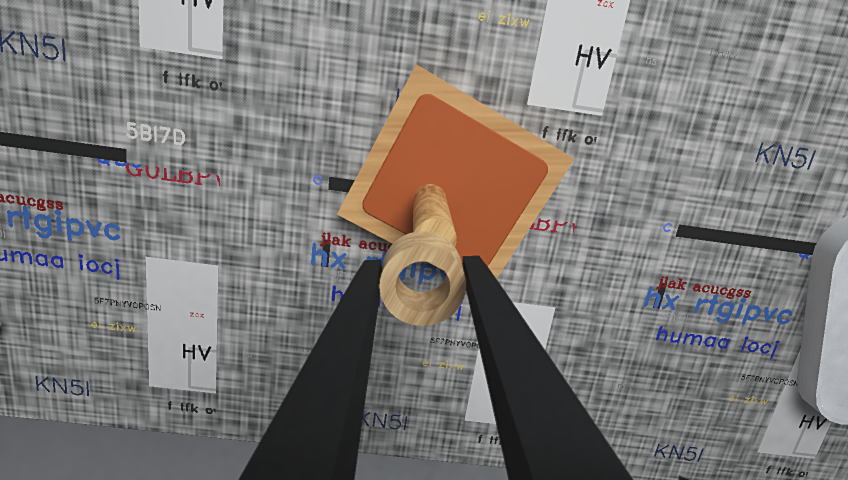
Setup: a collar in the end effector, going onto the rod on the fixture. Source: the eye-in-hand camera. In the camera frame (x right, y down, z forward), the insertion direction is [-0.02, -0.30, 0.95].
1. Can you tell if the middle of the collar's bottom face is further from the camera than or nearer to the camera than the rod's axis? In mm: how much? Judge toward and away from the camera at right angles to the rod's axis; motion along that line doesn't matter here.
11.3 mm further
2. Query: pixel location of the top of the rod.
(434, 239)
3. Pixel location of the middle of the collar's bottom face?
(422, 269)
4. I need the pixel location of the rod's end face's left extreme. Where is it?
(412, 241)
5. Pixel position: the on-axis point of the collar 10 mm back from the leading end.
(422, 278)
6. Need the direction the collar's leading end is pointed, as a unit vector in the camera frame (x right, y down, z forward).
[-0.02, -0.30, 0.95]
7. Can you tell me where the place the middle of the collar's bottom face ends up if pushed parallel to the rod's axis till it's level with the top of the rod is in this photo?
(422, 268)
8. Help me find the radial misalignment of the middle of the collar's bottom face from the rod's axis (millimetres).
12.6
